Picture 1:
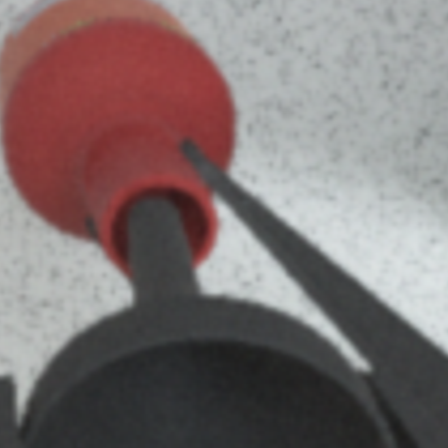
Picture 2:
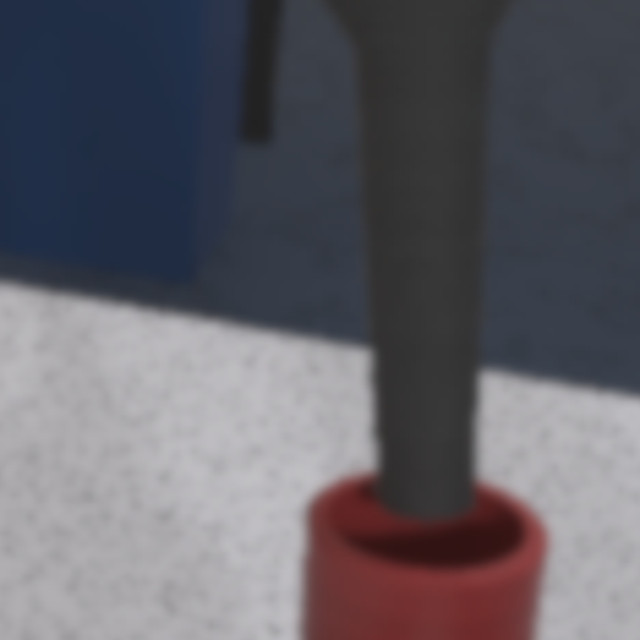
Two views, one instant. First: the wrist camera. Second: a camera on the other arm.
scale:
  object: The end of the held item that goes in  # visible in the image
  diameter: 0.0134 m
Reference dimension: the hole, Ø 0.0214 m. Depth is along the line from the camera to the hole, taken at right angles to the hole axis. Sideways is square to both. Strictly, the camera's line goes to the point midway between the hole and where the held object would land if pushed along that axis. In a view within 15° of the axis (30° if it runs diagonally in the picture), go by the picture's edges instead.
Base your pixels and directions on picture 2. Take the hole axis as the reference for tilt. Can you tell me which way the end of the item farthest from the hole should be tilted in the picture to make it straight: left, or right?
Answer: Right
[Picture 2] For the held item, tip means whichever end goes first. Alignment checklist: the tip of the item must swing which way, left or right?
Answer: left
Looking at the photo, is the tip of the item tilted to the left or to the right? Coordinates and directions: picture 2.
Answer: To the right.
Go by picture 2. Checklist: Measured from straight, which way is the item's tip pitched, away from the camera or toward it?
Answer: The tip is pitched 3° toward the camera.
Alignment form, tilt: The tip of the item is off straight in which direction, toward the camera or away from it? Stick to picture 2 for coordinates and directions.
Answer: The tip is off straight by 3° toward the camera.
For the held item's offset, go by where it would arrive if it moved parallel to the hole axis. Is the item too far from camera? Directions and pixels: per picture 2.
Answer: Yes
